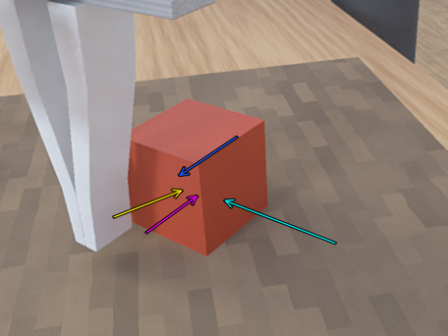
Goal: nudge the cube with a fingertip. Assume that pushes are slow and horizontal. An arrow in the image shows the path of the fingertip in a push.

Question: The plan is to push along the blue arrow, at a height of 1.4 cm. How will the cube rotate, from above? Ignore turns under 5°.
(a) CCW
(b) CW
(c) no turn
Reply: a
